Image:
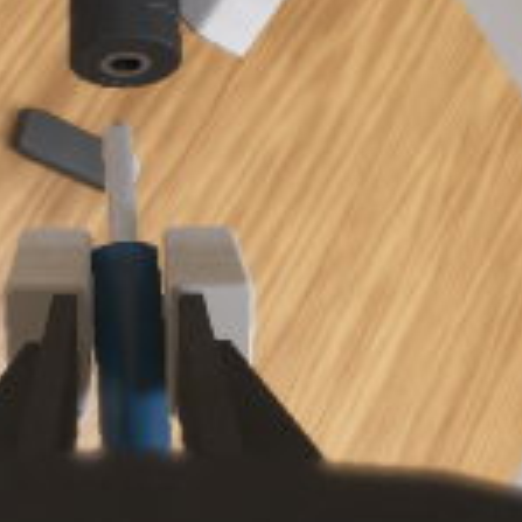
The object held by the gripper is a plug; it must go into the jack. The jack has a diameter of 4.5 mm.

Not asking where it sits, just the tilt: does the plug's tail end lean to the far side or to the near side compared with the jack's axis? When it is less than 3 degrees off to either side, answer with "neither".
neither

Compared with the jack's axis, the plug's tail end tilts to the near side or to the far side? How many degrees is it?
0 degrees

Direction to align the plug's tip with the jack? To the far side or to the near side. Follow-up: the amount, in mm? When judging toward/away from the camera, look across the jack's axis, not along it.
Near side, 2 mm

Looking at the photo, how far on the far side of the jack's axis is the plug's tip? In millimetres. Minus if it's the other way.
2

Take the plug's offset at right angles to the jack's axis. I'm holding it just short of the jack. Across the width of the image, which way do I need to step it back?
To the right.

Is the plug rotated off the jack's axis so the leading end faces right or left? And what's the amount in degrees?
Left, 2 degrees

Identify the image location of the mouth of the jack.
(125, 64)

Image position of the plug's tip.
(116, 125)

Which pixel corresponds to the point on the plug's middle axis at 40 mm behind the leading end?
(134, 418)

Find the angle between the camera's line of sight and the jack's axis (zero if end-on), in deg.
63 degrees

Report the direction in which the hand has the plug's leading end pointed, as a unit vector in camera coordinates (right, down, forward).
[-0.05, -0.96, 0.26]

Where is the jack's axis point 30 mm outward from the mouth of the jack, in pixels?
(131, 276)

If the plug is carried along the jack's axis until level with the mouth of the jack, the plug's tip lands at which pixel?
(115, 72)
